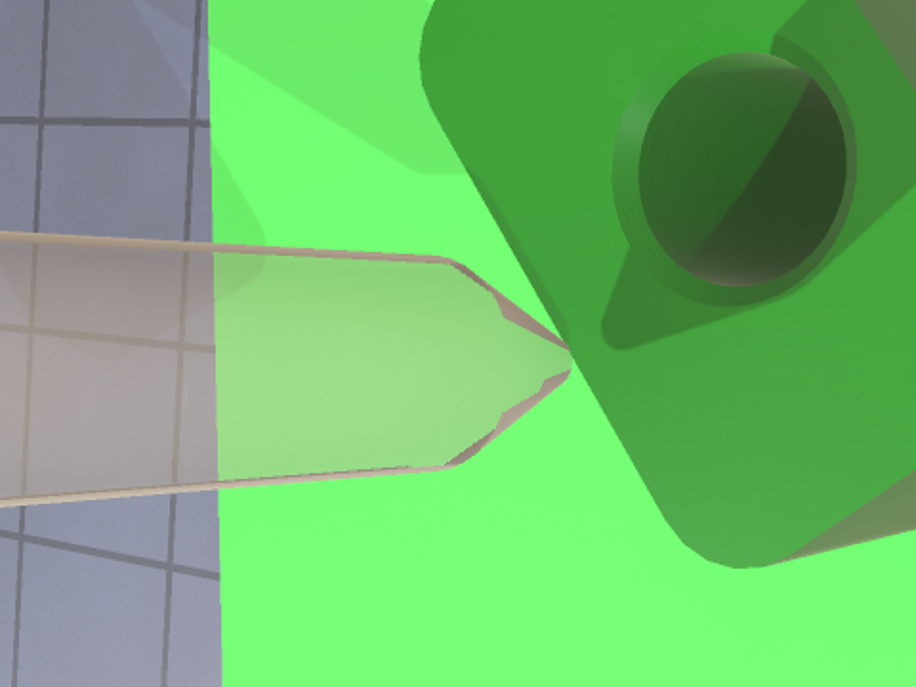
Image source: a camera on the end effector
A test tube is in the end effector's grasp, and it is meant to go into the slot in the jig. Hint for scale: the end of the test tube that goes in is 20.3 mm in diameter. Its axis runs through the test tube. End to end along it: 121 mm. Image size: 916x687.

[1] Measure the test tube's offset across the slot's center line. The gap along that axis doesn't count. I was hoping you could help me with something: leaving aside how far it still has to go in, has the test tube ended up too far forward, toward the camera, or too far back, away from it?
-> back
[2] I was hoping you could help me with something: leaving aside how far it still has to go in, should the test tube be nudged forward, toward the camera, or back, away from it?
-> forward
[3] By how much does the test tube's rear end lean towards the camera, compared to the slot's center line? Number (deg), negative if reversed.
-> -6
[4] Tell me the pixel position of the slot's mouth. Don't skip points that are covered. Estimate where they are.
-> [729, 168]
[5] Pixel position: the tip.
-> [552, 361]
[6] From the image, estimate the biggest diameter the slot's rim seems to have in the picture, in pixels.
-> 238 px
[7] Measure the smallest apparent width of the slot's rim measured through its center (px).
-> 207 px
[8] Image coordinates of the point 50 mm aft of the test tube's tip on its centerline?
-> [154, 366]
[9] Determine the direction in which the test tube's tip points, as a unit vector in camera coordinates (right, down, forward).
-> [0.62, 0.00, 0.79]
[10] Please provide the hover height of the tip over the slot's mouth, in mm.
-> 5.7 mm
